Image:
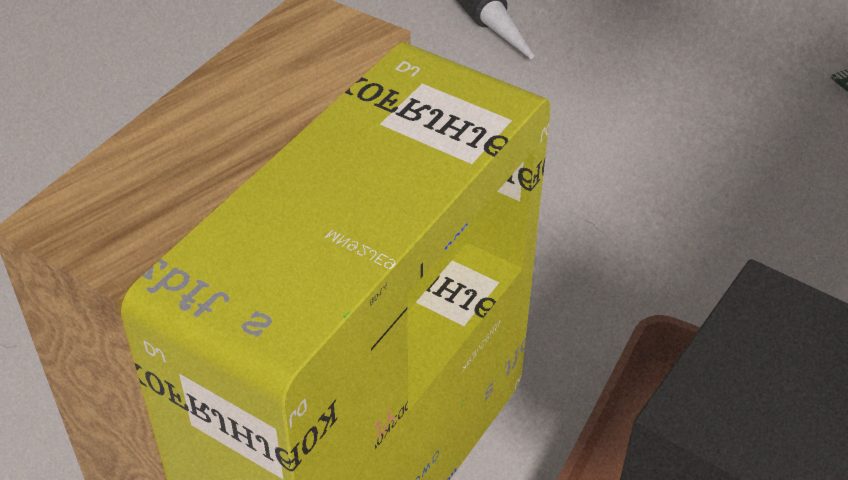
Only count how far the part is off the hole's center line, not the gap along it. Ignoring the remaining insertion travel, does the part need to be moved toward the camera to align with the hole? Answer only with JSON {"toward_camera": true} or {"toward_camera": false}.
{"toward_camera": true}

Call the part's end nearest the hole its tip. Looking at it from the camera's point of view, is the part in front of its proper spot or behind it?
behind

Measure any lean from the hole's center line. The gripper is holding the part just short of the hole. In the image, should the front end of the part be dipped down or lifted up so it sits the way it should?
down

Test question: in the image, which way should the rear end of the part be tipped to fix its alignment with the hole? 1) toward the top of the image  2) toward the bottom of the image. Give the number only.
1

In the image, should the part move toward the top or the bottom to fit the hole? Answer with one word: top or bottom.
top

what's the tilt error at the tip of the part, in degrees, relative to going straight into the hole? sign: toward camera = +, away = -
-1.5°

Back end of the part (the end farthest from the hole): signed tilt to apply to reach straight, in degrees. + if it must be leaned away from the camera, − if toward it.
1.5°
